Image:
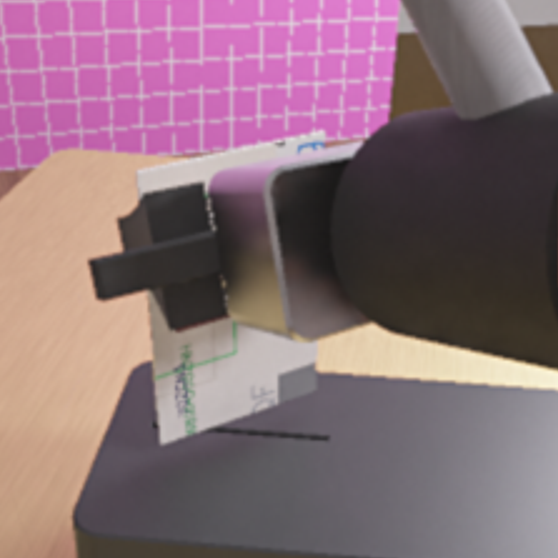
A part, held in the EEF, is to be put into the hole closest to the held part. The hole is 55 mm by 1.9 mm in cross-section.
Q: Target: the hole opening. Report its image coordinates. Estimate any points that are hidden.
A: (239,431)
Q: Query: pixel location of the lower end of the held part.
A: (240,416)
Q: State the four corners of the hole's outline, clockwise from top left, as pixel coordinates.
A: (155,422), (326,436), (326,440), (153,426)
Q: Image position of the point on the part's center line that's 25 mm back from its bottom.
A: (239,348)
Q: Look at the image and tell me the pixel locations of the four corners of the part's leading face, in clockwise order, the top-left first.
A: (164,441), (310,390), (312,392), (165,443)
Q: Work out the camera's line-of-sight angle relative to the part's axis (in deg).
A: 52
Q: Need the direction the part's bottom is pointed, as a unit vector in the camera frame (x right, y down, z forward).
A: [0.01, 0.83, 0.56]
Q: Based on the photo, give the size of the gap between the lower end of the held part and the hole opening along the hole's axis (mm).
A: 5.6
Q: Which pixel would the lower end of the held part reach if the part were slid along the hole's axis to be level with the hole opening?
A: (240,430)
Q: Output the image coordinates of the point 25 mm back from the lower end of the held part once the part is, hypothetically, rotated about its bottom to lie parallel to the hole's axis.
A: (241,347)
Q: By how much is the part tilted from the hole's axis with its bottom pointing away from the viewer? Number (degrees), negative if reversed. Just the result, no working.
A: 2
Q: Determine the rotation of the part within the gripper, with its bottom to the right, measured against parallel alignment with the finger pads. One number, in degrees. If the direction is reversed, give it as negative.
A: 1
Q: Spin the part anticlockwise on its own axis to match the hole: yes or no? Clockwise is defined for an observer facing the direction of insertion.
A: No
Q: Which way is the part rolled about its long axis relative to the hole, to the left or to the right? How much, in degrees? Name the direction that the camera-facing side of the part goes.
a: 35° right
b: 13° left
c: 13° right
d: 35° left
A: a
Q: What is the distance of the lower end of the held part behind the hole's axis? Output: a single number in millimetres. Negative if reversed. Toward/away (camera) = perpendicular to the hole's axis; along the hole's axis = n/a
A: 0.4
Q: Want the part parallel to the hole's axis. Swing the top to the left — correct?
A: No
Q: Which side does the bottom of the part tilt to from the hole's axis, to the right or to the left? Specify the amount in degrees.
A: 2° right
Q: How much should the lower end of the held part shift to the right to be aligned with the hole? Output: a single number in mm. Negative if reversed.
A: -0.3
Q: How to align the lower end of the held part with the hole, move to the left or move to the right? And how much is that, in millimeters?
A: 0.3 mm left
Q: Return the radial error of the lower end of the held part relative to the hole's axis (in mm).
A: 0.5
